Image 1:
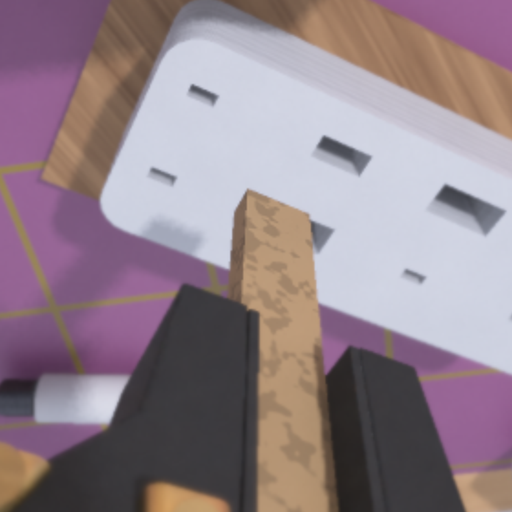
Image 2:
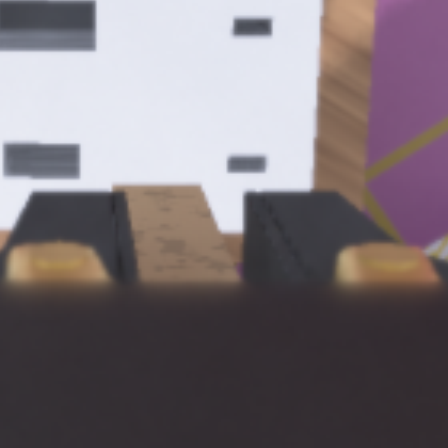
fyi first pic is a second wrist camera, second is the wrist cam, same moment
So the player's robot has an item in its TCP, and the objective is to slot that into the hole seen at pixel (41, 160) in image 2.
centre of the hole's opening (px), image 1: (341, 156)
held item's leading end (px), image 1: (271, 212)
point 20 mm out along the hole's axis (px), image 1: (354, 211)
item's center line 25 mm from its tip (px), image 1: (272, 320)
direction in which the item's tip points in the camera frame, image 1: [0.00, -0.49, 0.87]
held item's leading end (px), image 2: (156, 204)
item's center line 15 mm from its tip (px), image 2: (165, 241)
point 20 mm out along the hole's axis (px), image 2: (34, 198)
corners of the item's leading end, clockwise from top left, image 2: (112, 184), (200, 184), (199, 223), (111, 223)
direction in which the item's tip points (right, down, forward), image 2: [0.02, -0.20, 0.98]
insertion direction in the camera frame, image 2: [0.04, -0.20, 0.98]
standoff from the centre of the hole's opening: 0.028 m
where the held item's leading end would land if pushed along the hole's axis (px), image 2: (146, 150)
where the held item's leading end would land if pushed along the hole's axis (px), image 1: (268, 133)
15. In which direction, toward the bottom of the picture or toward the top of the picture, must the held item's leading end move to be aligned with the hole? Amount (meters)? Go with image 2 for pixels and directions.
down, 0.002 m
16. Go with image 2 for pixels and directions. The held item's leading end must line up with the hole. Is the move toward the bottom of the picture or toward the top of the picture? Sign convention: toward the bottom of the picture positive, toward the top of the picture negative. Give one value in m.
0.002
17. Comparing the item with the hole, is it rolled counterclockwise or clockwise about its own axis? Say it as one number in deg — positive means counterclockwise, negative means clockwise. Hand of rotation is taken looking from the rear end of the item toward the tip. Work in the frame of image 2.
0
